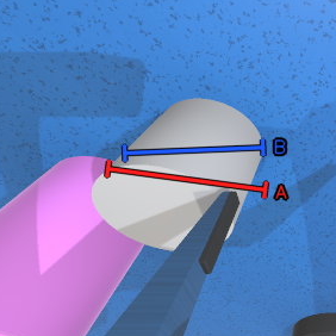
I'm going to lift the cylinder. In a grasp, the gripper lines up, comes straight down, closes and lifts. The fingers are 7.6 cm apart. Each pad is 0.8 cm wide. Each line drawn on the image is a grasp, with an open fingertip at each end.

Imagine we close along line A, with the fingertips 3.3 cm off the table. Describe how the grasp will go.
It's held firmly, and lifts cleanly.
